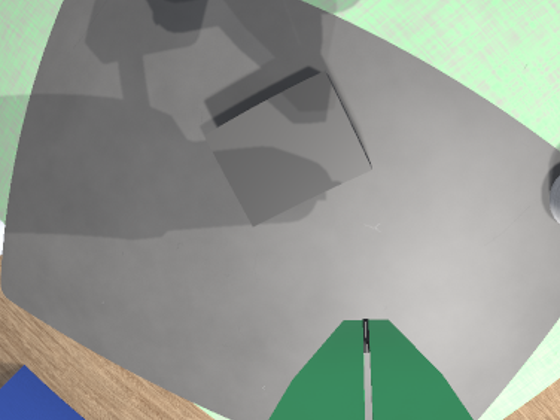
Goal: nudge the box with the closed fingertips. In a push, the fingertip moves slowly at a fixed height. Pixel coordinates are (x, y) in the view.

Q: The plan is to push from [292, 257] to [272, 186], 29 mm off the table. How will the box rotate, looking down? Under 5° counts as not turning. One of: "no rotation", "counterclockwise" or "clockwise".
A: clockwise
